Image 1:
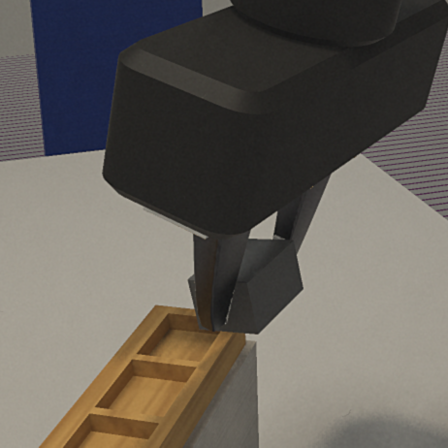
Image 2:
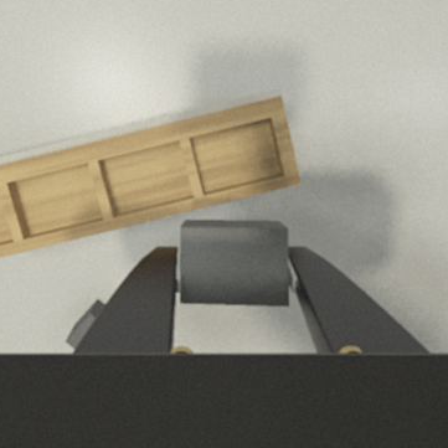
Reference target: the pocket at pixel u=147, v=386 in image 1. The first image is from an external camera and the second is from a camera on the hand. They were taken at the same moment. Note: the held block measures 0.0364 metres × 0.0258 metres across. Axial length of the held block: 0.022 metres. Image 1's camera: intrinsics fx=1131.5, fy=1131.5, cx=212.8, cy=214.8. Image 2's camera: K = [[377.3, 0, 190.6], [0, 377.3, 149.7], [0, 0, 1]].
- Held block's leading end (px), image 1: [252, 309]
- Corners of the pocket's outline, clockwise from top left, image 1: [132, 359], [196, 367], [163, 416], [94, 407]
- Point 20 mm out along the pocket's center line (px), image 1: [143, 339]
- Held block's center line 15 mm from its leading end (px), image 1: [244, 274]
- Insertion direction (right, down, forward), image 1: [0.04, 0.93, 0.36]
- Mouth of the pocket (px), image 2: [146, 179]
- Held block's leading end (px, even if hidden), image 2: [231, 253]
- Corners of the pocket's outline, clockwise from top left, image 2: [97, 160], [179, 140], [193, 198], [113, 218]
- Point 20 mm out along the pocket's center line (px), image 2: [140, 187]
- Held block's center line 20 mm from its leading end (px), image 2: [233, 265]
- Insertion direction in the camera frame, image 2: [-0.01, -0.09, 1.00]
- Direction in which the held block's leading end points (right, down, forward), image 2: [0.07, 0.07, 1.00]
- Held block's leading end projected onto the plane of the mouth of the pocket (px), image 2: [225, 235]
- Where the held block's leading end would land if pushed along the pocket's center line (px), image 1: [253, 361]
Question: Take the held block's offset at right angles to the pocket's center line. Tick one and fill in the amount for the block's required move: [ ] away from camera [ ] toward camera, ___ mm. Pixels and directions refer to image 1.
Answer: Toward camera, 16 mm
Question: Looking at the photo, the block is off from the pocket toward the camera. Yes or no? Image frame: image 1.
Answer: No
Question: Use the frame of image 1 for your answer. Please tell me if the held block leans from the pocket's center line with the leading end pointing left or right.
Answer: Right
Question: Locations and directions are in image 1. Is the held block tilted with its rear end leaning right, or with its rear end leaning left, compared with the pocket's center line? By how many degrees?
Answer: Left, 10.0°
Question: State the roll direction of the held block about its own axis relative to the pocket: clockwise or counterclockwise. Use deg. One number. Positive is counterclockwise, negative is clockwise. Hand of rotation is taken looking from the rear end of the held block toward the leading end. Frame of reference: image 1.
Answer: -13.8
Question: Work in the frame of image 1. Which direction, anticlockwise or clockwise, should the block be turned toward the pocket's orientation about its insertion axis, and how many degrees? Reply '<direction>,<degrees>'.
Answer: anticlockwise,13.8
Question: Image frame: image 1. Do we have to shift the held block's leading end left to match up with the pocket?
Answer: Yes
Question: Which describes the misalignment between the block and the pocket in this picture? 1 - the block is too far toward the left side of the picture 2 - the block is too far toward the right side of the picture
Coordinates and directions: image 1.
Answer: 2
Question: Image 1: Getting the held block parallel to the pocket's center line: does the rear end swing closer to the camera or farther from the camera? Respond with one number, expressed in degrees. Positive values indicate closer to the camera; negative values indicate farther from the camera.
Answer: 1.0
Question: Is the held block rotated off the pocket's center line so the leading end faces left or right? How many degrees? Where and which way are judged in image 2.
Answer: Right, 4.6°
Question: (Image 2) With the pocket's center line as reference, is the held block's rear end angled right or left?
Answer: Left
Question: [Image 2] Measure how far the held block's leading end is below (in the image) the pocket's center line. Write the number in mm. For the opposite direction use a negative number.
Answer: 26
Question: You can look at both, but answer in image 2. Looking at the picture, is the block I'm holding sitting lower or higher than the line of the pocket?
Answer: lower
